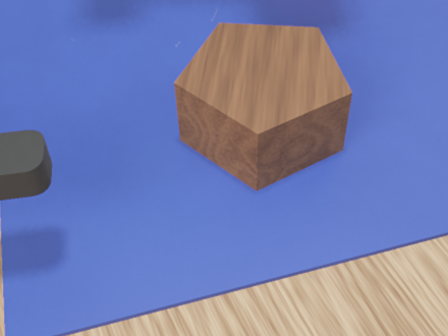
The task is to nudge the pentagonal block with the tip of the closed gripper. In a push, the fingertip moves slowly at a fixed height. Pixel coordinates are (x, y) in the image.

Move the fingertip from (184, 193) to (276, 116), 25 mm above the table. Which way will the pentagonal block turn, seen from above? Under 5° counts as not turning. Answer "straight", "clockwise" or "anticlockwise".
anticlockwise
